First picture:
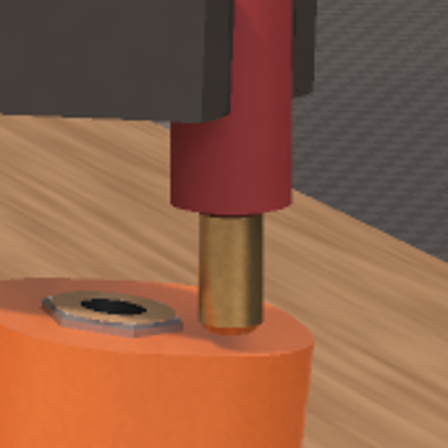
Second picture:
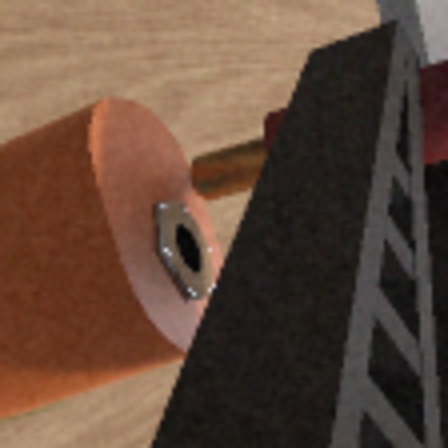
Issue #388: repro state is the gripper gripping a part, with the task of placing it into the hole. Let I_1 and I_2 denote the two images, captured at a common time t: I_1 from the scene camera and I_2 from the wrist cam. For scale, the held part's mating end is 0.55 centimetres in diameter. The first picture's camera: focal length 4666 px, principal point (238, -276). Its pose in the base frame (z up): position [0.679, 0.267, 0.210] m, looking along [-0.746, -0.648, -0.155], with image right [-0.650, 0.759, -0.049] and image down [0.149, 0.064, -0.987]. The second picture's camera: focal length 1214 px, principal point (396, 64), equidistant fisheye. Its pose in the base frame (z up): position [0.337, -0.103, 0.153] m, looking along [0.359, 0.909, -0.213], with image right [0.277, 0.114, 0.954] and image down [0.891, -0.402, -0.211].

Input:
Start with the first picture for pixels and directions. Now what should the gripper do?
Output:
Swing the part's back end 6.4 deg right, pivoting on its tip. Move the part 10 mm left and 5 mm away from the camera. Then push it straight in.
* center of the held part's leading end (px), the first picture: (230, 330)
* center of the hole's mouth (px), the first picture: (113, 307)
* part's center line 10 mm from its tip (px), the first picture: (231, 213)
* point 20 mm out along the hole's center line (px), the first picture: (139, 78)
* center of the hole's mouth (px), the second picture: (188, 248)
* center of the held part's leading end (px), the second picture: (197, 180)
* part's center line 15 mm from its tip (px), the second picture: (316, 146)
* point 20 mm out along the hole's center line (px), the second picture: (355, 184)
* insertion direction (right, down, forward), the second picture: [-0.91, 0.37, 0.18]
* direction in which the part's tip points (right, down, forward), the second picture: [-0.93, 0.28, 0.24]
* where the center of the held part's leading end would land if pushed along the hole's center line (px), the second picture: (194, 181)
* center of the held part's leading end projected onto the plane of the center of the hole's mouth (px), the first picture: (230, 334)
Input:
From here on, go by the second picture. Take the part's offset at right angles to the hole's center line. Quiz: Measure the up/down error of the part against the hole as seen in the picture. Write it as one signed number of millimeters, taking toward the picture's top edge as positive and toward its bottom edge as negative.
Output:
+7 mm
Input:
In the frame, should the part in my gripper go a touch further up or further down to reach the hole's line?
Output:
down
